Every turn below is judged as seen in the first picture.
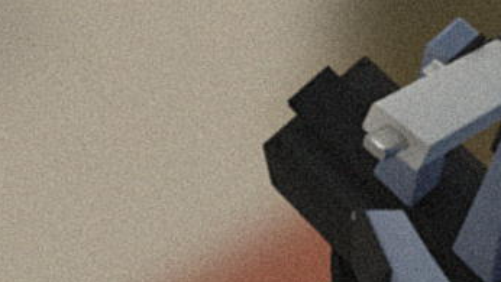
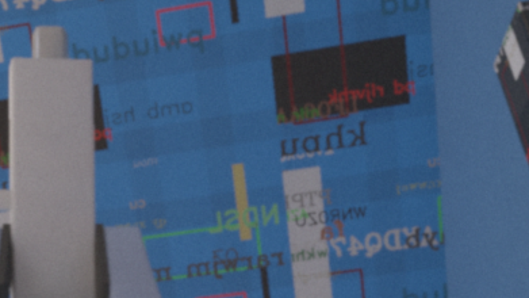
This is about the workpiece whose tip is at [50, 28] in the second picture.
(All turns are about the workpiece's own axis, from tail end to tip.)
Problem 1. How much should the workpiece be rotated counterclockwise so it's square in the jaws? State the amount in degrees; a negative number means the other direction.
-7

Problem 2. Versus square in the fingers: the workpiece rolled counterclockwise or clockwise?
Counterclockwise
